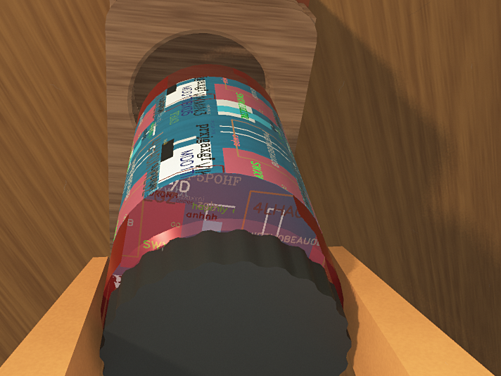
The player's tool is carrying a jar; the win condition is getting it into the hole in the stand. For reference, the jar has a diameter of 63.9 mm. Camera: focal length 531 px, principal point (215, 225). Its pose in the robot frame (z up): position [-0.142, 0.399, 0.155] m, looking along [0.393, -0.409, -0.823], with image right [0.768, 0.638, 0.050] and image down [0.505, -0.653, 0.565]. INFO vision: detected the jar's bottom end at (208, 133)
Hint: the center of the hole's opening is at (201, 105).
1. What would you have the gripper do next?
It's lined up and straight, so guide it straight in.

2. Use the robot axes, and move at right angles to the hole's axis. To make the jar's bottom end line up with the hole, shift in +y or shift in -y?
-y

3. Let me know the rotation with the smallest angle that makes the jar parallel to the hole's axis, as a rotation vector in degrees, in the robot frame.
[0, 1, 0]

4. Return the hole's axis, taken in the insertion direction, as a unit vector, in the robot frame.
[0.00, 0.00, -1.00]
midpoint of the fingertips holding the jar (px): (218, 268)
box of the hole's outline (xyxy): [131, 33, 270, 166]
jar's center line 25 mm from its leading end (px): (210, 158)
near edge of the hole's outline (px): (195, 33)
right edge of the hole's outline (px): (270, 99)
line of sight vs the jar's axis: 24°
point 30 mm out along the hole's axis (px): (203, 129)
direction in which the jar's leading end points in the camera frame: [-0.04, -0.56, 0.83]
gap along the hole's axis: 38.6 mm
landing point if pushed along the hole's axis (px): (205, 101)
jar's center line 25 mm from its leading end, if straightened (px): (210, 159)
